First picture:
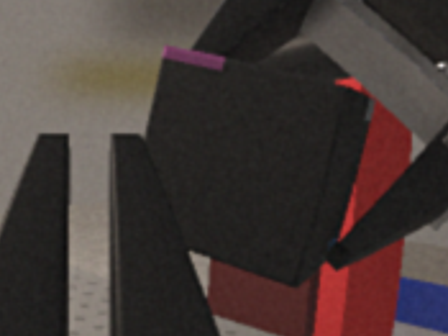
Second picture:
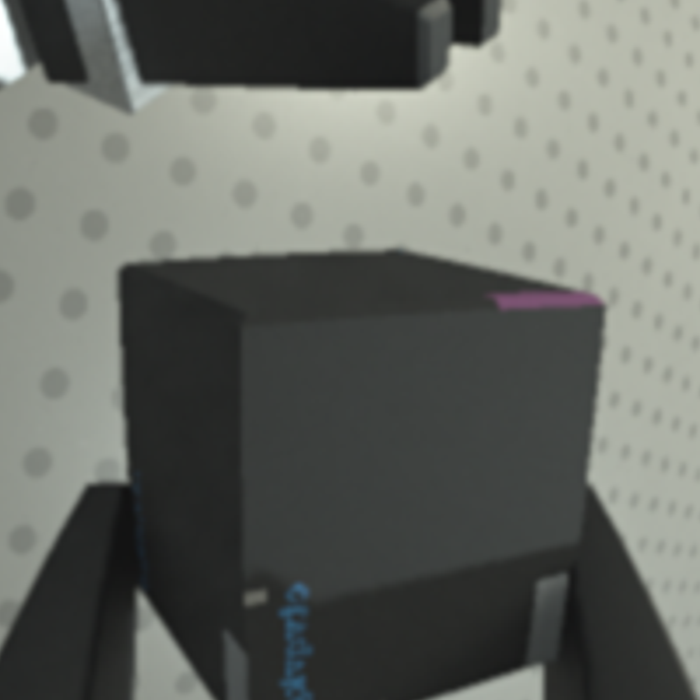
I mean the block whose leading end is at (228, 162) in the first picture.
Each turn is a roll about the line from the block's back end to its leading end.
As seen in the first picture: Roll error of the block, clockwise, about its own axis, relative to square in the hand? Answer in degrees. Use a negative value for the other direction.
-28
